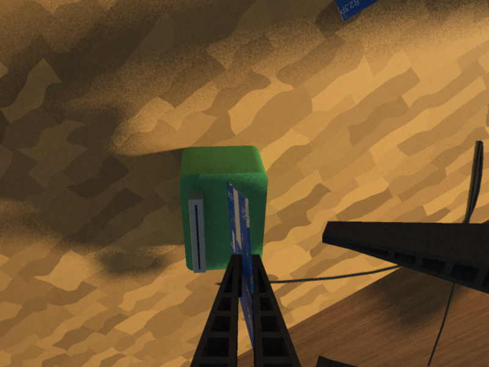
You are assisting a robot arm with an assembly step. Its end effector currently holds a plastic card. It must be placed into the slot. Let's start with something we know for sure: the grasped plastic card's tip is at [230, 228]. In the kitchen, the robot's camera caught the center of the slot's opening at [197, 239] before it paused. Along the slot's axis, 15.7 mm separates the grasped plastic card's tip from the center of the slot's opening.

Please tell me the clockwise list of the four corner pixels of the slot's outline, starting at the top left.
[194, 206], [197, 206], [200, 268], [198, 268]

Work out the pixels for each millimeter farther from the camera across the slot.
1.2

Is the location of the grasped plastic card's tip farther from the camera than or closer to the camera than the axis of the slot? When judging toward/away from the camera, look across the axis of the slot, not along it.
Closer

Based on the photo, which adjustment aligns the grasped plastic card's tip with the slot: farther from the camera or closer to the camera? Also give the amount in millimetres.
Farther, 20.5 mm

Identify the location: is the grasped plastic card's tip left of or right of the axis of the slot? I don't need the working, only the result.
Right

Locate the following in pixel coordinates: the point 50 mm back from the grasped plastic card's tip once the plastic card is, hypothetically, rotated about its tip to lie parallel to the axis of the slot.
[238, 299]

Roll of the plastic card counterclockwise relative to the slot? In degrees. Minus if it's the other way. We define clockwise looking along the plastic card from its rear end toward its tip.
1.9

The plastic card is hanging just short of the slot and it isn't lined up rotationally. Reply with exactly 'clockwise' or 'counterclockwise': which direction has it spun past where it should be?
counterclockwise

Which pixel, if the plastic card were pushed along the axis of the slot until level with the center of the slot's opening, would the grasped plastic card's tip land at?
[228, 211]

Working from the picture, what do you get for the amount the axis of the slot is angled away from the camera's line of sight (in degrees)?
41.6 degrees

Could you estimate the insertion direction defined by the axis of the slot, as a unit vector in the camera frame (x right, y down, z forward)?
[-0.11, -0.53, 0.84]

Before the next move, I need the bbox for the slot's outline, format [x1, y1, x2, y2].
[194, 206, 200, 268]

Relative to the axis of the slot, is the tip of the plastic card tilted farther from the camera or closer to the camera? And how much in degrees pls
Farther, 28.6 degrees

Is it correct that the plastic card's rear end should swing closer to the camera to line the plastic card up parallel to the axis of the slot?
No

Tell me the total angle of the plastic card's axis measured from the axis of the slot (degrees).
28.6 degrees
